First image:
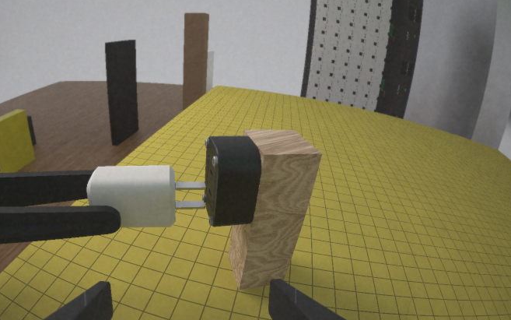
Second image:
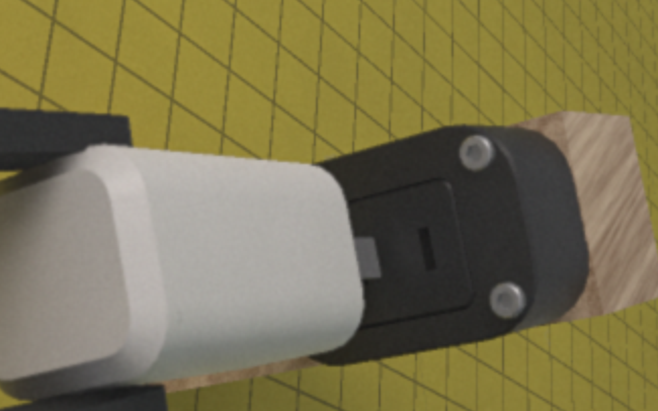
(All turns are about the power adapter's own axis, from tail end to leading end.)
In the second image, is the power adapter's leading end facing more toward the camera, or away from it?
away
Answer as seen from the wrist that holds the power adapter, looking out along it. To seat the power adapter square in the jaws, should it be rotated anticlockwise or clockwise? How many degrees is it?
6.6 degrees clockwise
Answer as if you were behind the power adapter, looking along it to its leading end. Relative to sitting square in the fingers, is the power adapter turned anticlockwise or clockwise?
anticlockwise
